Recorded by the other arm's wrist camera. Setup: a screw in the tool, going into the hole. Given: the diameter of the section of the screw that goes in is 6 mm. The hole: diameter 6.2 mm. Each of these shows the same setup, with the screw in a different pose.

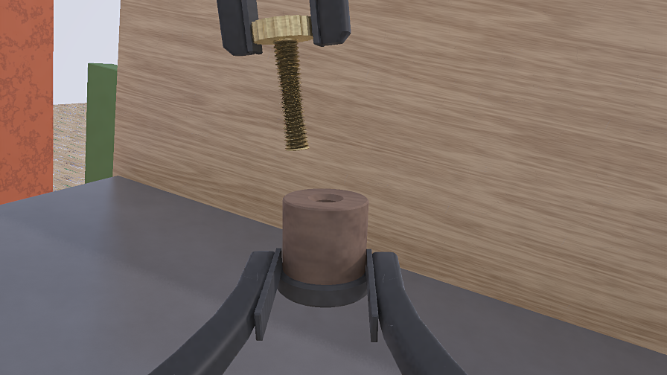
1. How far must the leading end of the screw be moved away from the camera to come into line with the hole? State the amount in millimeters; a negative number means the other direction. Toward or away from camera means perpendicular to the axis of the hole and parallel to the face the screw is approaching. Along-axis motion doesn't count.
+1.7

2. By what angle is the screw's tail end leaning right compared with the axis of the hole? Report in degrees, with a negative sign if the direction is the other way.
-7.0
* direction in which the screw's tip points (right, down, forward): [0.09, 0.97, 0.21]

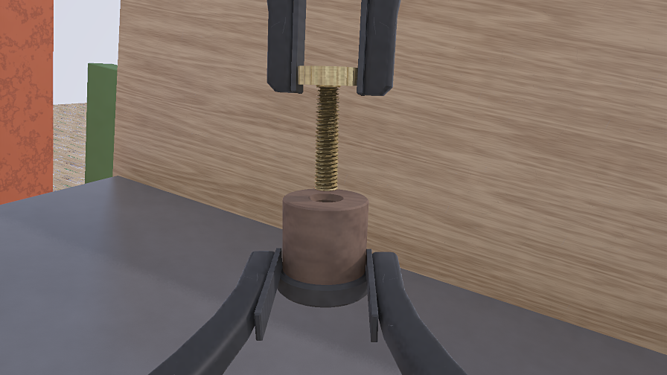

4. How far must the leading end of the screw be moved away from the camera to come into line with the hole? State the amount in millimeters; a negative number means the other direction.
-0.1

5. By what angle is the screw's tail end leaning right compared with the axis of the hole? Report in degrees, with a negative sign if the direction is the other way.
-0.1
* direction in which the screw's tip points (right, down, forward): [-0.03, 0.97, 0.24]

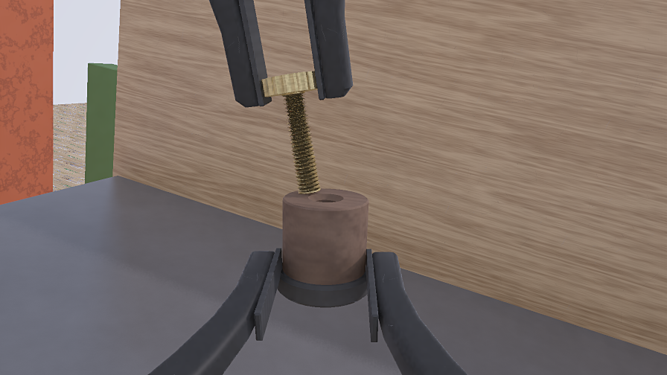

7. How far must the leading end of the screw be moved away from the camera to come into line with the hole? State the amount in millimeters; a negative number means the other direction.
-3.6

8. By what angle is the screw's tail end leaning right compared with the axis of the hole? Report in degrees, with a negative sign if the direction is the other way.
-10.2
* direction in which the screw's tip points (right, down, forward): [0.15, 0.97, 0.19]

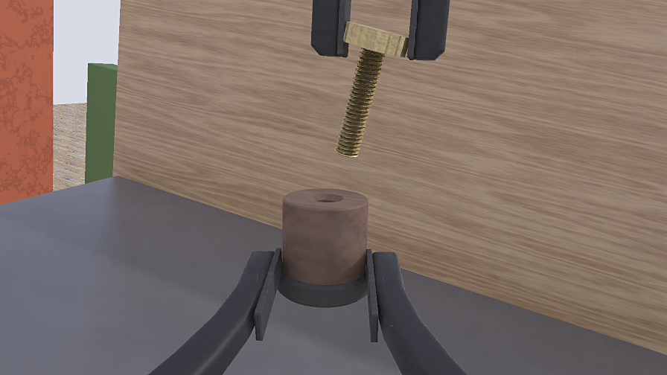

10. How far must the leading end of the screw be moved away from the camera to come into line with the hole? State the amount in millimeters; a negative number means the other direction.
+0.7

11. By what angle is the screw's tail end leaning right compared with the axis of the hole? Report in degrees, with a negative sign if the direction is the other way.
+12.2
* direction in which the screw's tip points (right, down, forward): [-0.24, 0.90, 0.37]

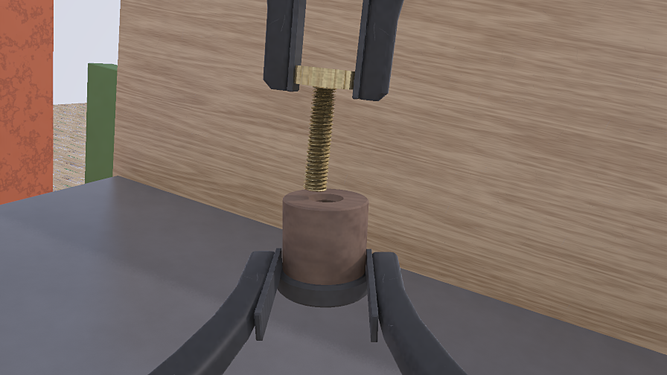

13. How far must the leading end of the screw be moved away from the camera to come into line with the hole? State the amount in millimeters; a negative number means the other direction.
-0.5

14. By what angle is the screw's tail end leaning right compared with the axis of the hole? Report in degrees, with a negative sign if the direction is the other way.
+4.2
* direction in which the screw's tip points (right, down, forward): [-0.10, 0.96, 0.26]

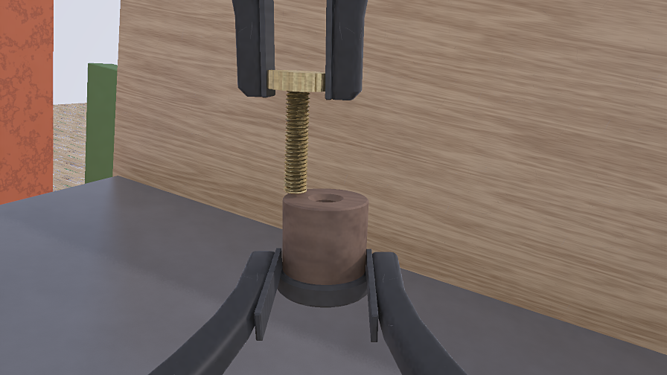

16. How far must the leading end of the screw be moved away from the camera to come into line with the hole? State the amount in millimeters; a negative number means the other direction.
-1.9

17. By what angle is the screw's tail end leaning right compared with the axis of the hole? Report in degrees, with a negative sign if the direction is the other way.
+1.1
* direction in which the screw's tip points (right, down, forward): [-0.05, 0.96, 0.28]

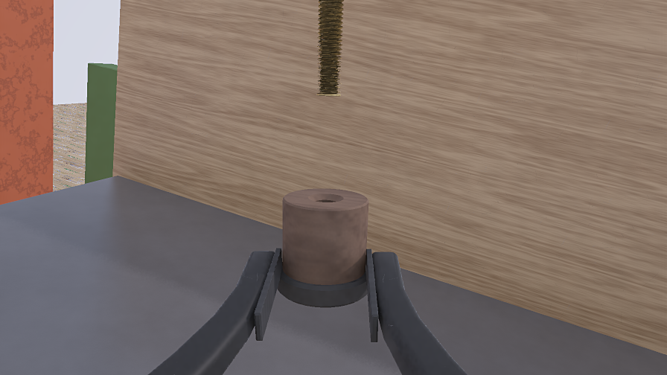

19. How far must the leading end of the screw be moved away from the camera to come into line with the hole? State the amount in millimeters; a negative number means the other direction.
0.0

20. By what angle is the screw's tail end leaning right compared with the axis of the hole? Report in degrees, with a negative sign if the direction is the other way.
0.0
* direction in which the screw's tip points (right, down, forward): [-0.03, 0.97, 0.23]

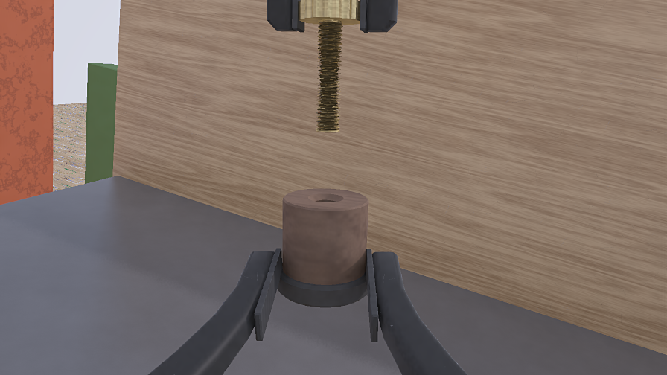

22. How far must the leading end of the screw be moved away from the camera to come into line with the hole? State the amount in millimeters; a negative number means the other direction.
0.0

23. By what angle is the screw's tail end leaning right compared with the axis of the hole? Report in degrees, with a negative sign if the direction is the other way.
0.0
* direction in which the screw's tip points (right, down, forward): [-0.03, 0.97, 0.24]
